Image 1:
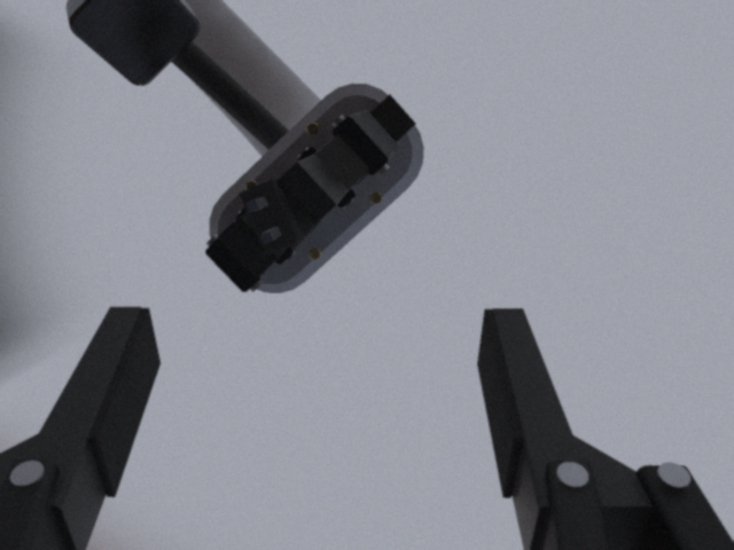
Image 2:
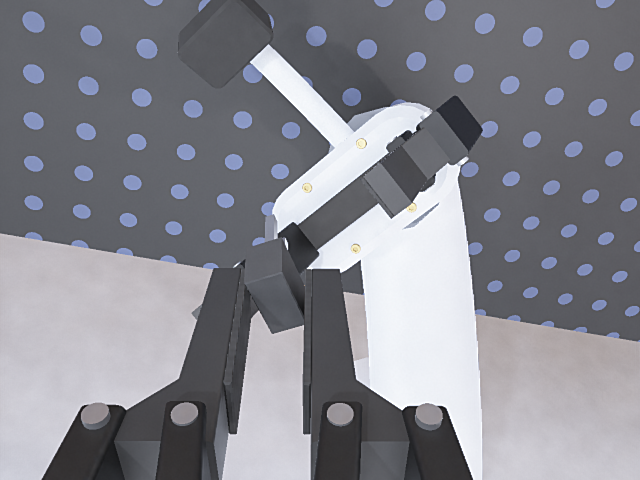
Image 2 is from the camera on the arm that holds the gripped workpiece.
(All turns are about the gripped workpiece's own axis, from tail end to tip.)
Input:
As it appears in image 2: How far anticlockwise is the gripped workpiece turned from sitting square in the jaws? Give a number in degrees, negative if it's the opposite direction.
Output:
+19
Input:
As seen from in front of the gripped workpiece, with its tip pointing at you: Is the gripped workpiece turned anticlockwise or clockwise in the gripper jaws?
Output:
clockwise
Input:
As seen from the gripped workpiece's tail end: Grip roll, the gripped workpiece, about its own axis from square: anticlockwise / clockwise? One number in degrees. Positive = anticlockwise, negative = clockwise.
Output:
+19
